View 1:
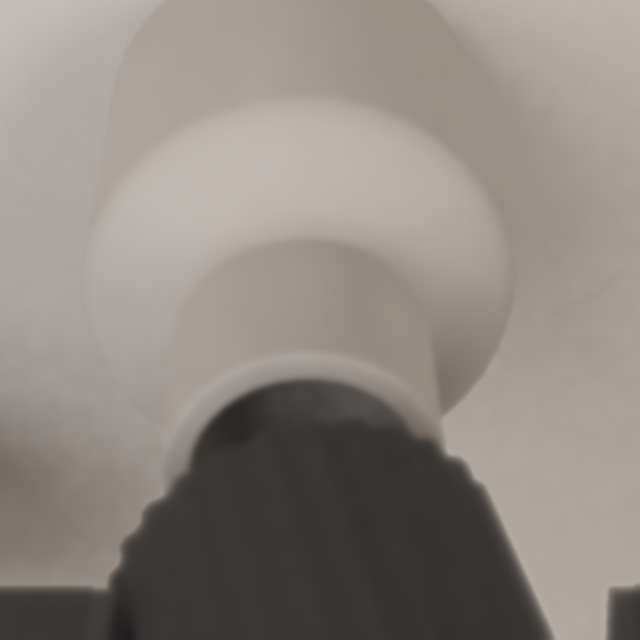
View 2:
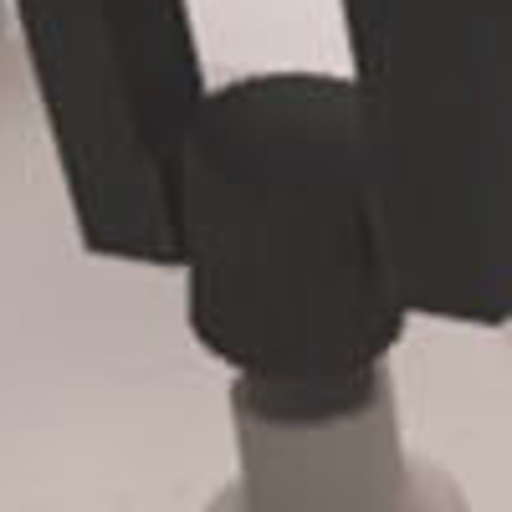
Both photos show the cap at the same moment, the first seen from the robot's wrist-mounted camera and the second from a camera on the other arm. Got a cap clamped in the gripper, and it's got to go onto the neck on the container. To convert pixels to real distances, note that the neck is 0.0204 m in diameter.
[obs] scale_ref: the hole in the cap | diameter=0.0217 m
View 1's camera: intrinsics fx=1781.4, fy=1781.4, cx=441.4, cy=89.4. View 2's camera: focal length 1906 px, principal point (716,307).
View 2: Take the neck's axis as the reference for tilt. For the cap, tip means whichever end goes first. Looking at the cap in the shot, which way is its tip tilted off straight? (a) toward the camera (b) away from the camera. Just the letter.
b
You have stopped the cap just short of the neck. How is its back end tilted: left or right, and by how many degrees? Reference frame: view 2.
Right, 8°
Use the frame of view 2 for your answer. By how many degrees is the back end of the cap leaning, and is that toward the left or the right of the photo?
8°, toward the right.
